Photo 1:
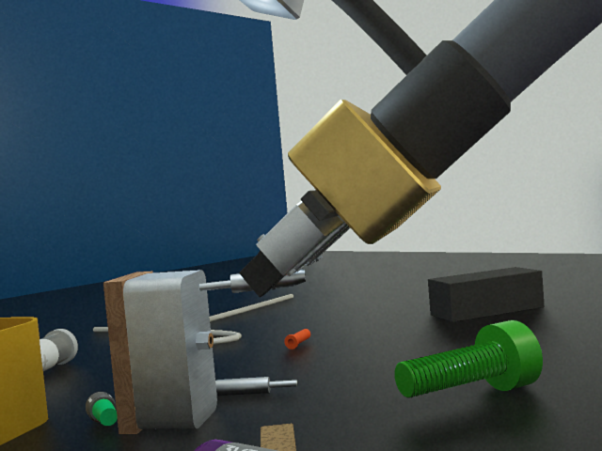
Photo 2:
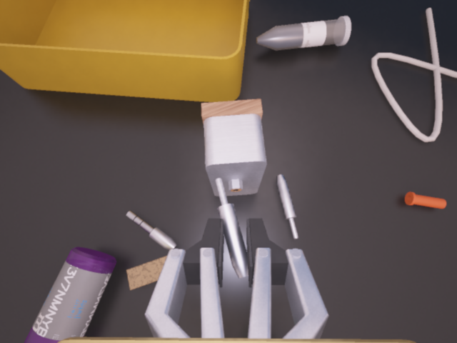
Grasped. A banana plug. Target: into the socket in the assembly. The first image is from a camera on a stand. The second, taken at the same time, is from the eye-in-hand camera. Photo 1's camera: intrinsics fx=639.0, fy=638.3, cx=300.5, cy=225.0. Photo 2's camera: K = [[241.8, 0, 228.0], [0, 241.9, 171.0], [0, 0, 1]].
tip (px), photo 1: (198, 287)
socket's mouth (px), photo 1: (210, 340)
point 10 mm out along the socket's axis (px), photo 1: (227, 339)
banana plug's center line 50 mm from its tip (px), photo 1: (290, 277)
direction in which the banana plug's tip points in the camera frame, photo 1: [-0.99, 0.11, 0.01]
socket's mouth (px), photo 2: (236, 190)
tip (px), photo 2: (218, 179)
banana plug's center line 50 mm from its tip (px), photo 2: (240, 261)
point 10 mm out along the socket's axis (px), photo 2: (237, 203)
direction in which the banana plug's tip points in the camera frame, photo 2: [-0.26, -0.90, 0.35]
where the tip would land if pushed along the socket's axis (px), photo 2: (218, 178)
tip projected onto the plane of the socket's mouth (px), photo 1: (198, 287)
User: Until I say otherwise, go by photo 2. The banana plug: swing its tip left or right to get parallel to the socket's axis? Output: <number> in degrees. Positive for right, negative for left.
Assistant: 11.2
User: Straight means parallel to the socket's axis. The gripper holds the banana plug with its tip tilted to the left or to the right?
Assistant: The tip is tilted to the left.
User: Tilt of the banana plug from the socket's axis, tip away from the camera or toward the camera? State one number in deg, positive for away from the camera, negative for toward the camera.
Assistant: 1.7
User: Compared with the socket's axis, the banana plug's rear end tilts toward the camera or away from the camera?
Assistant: toward
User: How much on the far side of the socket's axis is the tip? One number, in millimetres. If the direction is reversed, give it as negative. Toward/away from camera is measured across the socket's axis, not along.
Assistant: -32
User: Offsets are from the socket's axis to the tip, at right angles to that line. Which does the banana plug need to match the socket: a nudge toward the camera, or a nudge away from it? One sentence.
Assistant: It needs a nudge away from the camera.
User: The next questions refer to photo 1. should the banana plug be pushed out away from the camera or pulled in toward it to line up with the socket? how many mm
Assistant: pushed out away from the camera, 17 mm
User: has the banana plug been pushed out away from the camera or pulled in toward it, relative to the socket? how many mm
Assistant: pulled in toward the camera, 17 mm
